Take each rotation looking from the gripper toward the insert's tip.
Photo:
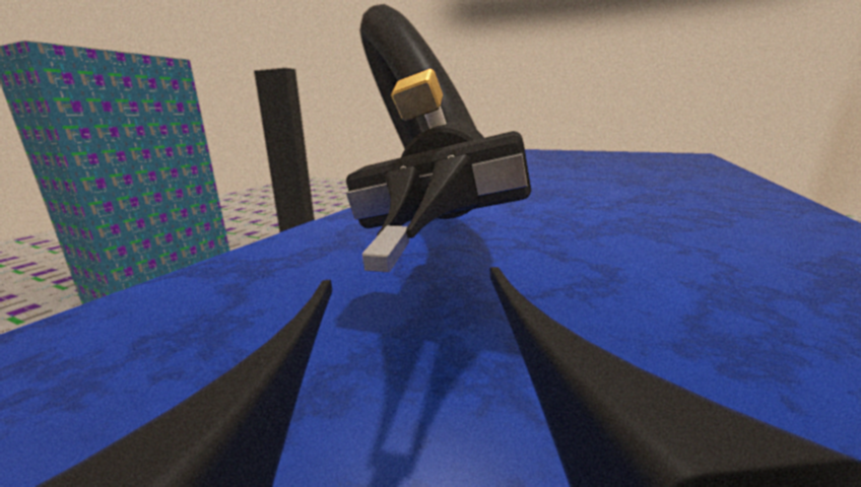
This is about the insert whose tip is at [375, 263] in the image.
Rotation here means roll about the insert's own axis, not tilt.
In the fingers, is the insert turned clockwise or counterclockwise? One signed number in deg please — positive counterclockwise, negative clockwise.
13
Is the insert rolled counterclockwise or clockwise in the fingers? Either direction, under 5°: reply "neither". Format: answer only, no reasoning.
Counterclockwise
